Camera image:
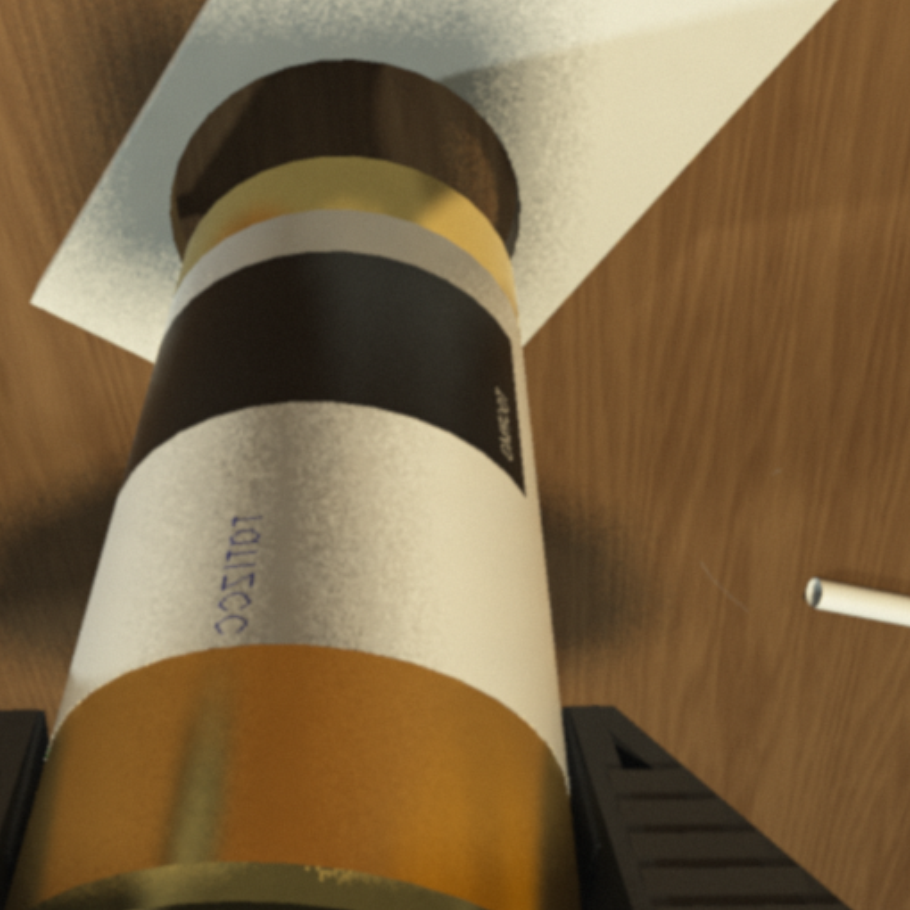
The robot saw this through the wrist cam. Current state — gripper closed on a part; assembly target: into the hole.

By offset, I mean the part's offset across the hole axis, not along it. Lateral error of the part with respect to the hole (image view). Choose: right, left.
Right
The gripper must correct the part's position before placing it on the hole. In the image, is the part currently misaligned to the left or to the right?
To the right
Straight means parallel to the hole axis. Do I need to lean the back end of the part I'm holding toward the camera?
Yes.
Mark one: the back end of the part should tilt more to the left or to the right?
right
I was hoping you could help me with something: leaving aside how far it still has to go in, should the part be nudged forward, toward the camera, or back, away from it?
forward
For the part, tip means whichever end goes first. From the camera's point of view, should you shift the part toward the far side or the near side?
The near side
